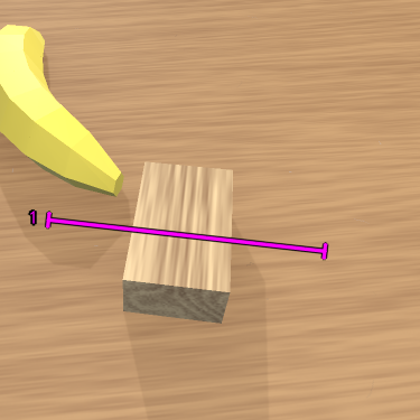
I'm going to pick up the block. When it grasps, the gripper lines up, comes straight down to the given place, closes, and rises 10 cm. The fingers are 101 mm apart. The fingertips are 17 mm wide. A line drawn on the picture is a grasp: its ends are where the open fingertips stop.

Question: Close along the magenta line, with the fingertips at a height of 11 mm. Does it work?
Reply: Yes.
